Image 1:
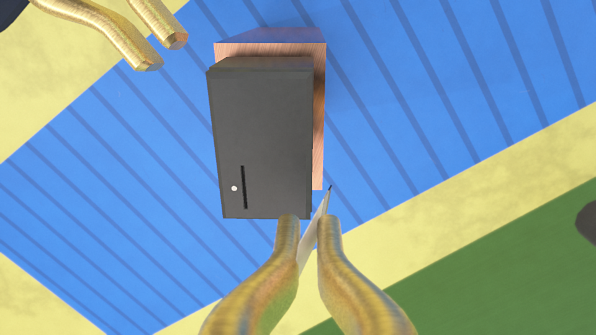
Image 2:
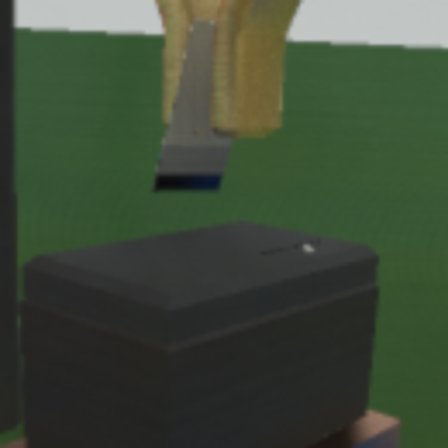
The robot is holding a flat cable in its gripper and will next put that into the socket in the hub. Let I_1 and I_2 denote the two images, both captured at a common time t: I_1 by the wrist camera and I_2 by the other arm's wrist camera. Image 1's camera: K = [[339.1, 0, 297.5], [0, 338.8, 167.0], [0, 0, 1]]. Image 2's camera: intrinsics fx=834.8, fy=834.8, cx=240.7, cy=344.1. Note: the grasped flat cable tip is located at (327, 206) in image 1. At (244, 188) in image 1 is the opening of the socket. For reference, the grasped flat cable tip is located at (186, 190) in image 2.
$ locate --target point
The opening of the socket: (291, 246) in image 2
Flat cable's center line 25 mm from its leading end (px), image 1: (305, 249)
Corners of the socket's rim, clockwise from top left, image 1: (240, 165), (243, 165), (247, 209), (244, 209)
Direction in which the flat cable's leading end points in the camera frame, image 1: [0.33, -0.41, 0.85]
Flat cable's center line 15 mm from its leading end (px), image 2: (204, 121)
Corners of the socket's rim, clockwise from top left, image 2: (258, 253), (317, 240), (322, 241), (263, 254)
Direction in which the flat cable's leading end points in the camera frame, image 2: [-0.28, 0.83, 0.48]
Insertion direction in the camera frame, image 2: [-0.04, 0.95, 0.32]
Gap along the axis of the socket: 6.2 mm
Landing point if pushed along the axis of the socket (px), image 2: (185, 220)
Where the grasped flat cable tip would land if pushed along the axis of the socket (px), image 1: (326, 197)

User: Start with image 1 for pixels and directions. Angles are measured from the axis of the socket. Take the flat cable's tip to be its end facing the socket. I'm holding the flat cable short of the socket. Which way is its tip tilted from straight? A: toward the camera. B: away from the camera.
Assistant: A

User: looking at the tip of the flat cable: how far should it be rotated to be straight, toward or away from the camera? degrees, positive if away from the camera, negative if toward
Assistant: +3°

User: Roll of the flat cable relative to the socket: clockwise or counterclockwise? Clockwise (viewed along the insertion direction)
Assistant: Clockwise

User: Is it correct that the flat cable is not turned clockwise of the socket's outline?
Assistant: No

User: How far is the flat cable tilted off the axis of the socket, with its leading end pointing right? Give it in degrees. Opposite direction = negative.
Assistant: 17

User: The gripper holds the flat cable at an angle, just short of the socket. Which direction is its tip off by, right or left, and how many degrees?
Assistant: Right, 17 degrees

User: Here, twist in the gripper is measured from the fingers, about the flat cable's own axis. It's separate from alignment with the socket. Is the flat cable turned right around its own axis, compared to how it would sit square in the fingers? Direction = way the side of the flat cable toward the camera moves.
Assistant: Yes
